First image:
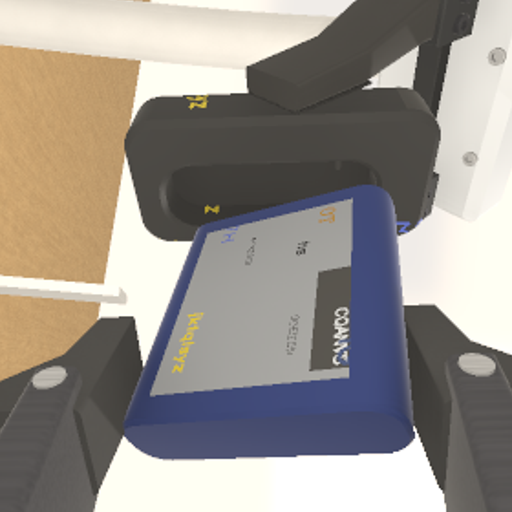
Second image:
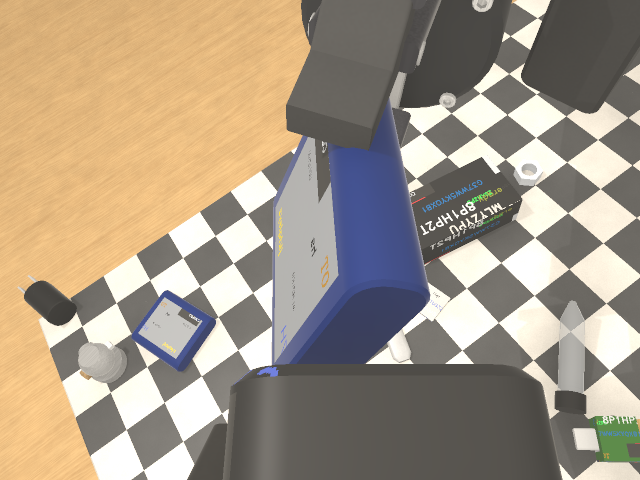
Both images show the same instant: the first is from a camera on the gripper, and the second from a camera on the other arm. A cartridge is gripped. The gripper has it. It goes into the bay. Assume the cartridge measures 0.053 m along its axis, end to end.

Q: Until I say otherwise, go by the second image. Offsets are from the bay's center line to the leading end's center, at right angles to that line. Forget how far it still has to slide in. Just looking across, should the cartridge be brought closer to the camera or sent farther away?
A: farther away
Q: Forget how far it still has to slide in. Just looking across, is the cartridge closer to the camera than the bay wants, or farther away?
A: closer
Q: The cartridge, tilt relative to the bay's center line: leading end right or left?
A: right
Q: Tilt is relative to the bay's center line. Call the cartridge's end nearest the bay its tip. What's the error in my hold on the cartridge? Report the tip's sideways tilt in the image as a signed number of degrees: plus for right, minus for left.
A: 3°
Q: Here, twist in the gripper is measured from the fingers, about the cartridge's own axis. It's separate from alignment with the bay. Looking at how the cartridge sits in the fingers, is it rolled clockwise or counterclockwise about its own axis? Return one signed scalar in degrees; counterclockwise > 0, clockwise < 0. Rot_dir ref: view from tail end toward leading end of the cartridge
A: 19
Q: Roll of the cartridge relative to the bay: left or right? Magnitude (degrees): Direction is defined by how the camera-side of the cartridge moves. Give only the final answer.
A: 21 degrees right
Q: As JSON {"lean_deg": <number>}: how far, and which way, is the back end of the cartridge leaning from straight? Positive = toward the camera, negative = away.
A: {"lean_deg": -8}
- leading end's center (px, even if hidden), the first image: (289, 226)
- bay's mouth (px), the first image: (270, 198)
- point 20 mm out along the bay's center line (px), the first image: (270, 247)
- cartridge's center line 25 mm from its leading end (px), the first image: (276, 304)
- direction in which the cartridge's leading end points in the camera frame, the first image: [0.16, -0.66, 0.73]
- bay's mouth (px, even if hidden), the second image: (344, 421)
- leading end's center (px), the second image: (339, 354)
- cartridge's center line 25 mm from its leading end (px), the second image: (331, 245)
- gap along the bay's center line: 11 mm
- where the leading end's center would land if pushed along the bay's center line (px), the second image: (340, 417)
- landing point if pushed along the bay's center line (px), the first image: (288, 200)
